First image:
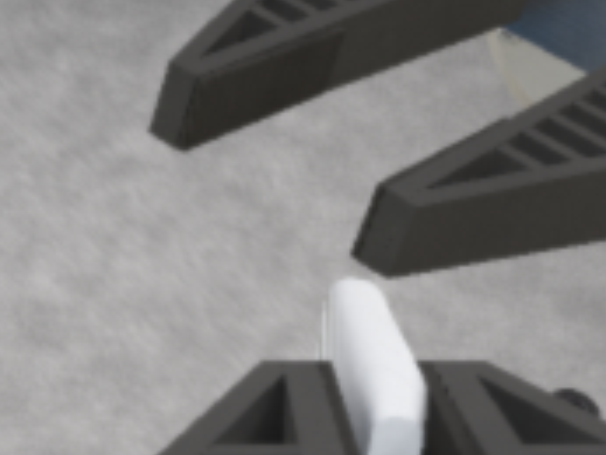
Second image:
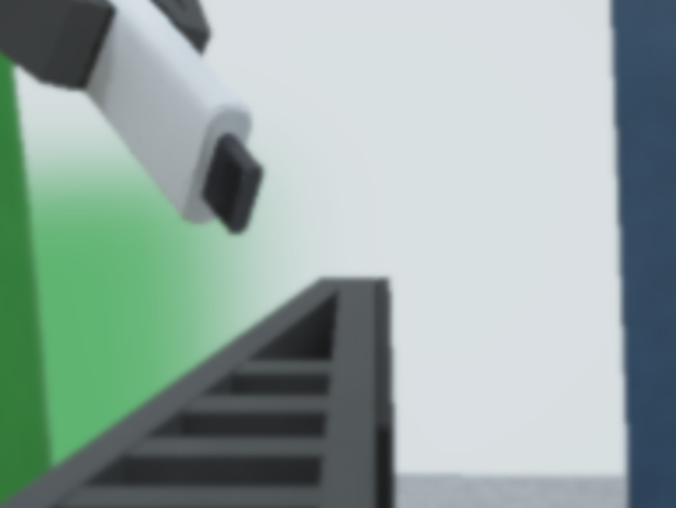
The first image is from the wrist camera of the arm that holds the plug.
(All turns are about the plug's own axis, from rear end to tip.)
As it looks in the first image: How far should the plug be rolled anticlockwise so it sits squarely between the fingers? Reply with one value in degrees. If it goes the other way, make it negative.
8
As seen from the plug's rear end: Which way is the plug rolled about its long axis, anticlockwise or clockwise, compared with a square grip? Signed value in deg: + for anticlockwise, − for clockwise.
-8
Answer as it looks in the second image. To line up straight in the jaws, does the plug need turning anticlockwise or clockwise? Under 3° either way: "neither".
Clockwise
